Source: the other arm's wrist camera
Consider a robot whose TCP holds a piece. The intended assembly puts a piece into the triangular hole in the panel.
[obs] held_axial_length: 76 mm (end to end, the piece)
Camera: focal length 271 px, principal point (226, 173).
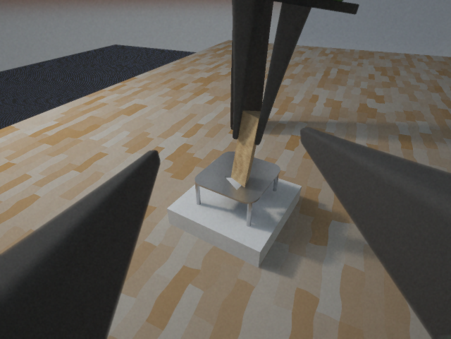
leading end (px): (241, 180)
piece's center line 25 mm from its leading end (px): (245, 160)
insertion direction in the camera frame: [0.00, 0.82, 0.57]
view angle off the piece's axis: 55 degrees
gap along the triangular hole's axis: 1.5 mm
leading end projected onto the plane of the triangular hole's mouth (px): (241, 181)

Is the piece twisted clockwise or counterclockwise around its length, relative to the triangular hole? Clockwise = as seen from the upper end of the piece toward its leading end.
counterclockwise

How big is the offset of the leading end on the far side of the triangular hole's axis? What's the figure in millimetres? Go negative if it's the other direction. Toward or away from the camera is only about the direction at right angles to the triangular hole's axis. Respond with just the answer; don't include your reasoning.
-1.3

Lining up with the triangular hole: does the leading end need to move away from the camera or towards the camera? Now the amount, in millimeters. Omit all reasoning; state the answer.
1.3 mm away

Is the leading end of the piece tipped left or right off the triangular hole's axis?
left
